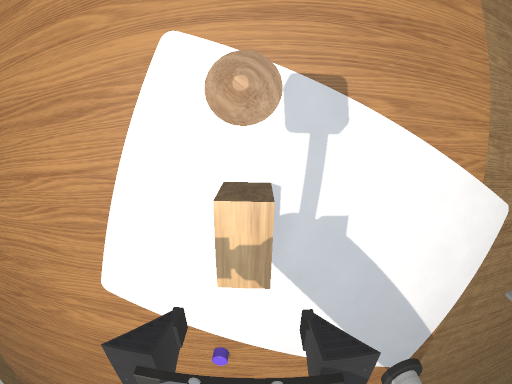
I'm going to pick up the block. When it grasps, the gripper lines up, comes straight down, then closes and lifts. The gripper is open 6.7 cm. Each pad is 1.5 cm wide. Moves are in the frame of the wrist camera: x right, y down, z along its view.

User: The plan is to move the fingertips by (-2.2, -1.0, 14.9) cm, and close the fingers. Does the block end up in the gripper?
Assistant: No.
